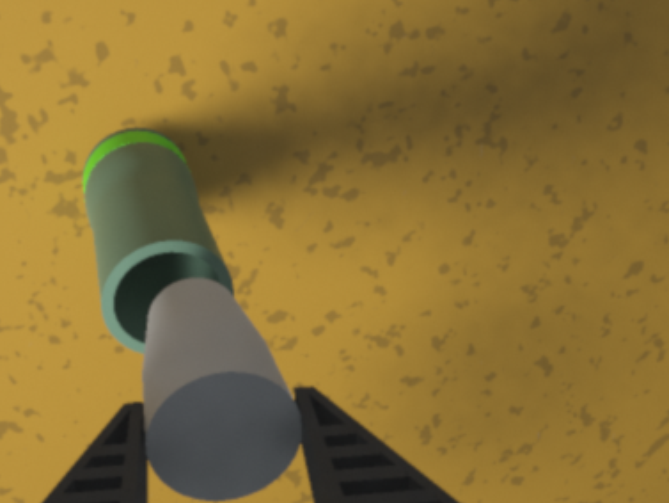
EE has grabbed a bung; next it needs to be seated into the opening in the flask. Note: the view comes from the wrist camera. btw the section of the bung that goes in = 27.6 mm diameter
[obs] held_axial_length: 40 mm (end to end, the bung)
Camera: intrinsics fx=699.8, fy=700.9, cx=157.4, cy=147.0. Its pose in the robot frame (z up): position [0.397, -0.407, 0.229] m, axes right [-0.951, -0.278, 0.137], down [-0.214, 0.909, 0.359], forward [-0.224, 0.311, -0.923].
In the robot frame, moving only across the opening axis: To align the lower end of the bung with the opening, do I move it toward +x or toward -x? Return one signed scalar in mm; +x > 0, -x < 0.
4

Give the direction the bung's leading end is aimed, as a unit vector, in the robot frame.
[-0.05, 0.03, -1.00]

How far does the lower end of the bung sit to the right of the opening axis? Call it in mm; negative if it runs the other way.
5

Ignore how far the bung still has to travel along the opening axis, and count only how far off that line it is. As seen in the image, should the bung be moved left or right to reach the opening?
Left

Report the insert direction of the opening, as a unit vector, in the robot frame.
[0.00, 0.00, -1.00]

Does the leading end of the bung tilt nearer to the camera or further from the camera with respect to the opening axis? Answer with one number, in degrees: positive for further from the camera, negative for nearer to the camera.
3

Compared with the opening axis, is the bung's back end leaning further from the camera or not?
No

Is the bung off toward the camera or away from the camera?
toward the camera

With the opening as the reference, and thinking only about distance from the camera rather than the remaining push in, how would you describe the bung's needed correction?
Further from the camera

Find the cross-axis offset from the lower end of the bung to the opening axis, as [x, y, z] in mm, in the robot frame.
[3.5, 3.2, 0.0]
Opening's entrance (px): (168, 300)
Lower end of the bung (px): (193, 318)
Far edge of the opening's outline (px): (181, 343)
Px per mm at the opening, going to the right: 3.9
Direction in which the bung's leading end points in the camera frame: [-0.10, -0.32, 0.94]
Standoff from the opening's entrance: 11 mm
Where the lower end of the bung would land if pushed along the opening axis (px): (185, 292)
